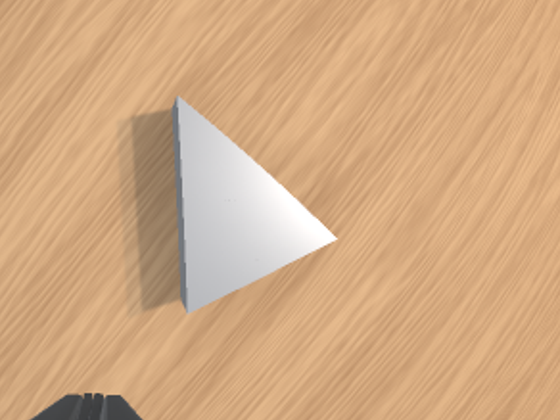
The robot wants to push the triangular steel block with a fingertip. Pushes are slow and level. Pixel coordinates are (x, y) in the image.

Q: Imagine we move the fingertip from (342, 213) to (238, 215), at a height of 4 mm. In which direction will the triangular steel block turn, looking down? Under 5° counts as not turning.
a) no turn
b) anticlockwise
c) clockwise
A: c
